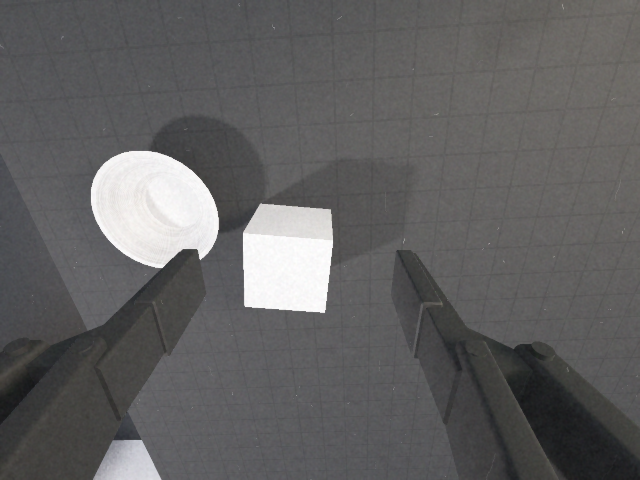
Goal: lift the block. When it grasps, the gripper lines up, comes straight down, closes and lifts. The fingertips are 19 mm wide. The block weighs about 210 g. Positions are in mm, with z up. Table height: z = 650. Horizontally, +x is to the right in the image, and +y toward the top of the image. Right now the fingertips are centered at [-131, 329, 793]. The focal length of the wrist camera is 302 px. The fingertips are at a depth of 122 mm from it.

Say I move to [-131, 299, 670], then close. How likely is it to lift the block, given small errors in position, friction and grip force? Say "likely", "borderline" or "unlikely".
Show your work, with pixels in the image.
Open fingertips: [263, 225] and [358, 225]
Their height above the table: 20 mm
Way in: a finger hits the block at [250, 235].
Answer: unlikely

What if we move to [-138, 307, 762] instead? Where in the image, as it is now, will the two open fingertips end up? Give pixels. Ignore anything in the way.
[218, 278] and [363, 279]
